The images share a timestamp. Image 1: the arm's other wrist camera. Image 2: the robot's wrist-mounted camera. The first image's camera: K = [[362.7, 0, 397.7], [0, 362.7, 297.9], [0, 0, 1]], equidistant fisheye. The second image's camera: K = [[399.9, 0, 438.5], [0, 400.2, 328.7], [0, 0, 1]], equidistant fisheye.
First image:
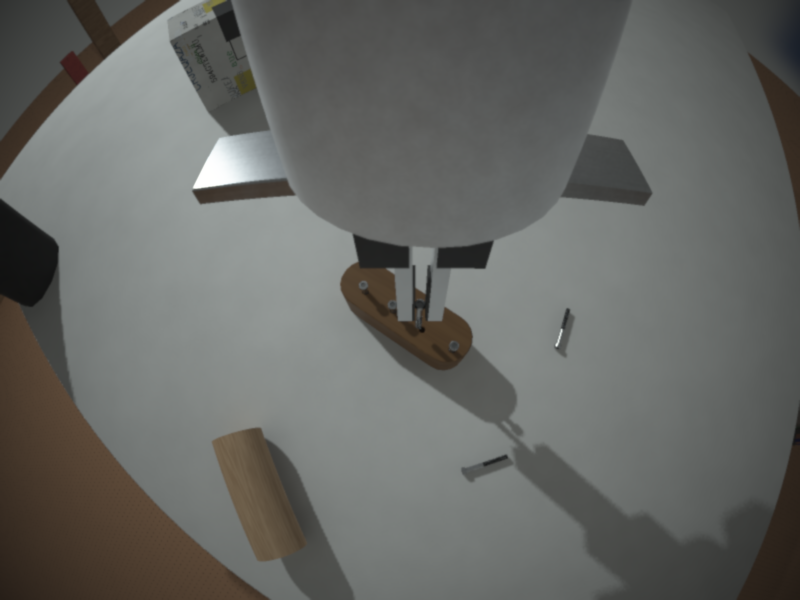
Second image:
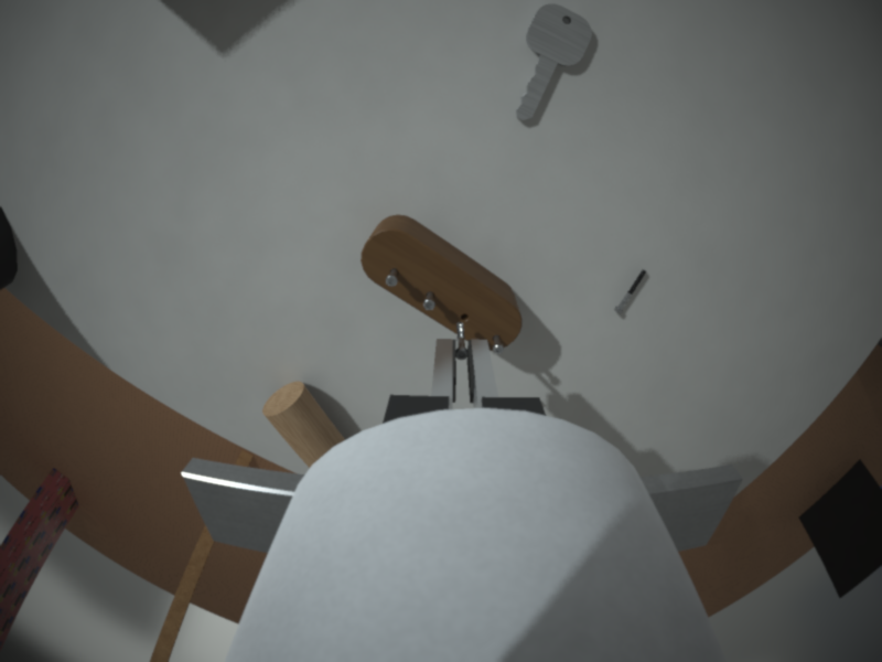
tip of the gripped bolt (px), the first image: (418, 326)
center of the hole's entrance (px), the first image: (422, 329)
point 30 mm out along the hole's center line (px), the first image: (424, 311)
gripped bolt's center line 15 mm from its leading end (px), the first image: (419, 314)
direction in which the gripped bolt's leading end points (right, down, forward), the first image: [0.02, 0.43, 0.90]
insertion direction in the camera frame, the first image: [0.03, 0.34, 0.94]
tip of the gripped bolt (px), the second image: (460, 325)
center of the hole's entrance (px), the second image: (464, 317)
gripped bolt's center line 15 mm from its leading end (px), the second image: (461, 341)
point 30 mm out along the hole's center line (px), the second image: (466, 356)
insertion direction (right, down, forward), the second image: [0.03, -0.50, 0.87]
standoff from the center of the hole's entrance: 6.9 mm
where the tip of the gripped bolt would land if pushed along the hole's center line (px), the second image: (459, 317)
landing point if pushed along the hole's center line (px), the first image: (418, 329)

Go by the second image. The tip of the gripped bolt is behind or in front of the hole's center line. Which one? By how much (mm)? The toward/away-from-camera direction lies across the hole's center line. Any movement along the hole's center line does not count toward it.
in front, 0.2 mm

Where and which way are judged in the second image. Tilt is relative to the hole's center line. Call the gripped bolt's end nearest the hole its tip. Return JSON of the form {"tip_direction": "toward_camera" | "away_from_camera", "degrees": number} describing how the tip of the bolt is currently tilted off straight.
{"tip_direction": "away_from_camera", "degrees": 5}

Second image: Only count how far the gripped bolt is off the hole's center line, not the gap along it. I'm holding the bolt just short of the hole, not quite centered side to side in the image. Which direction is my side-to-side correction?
Rightward.

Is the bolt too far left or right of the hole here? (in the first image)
left

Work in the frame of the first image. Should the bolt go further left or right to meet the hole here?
right

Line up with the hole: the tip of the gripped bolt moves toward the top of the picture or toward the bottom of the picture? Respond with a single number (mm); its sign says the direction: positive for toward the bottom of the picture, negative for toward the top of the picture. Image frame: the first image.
+0.1
